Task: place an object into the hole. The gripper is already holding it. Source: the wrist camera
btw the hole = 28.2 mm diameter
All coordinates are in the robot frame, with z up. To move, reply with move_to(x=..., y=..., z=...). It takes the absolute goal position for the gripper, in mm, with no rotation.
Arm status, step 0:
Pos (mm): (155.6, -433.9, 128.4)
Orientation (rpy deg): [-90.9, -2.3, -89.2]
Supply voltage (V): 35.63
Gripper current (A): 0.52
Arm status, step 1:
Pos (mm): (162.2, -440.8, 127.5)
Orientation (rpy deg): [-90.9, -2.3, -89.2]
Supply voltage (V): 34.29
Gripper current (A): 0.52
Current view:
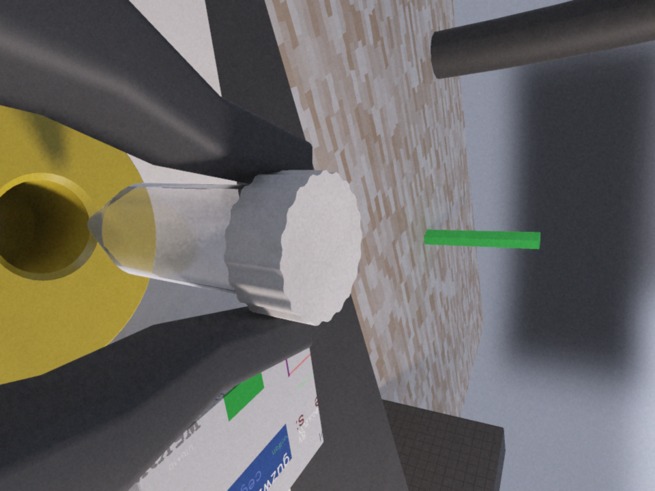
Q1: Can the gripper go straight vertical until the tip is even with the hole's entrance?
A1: move_to(x=162.2, y=-440.8, z=116.5)
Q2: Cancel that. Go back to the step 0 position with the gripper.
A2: move_to(x=155.6, y=-433.9, z=128.4)
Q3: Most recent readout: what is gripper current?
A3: 0.52 A
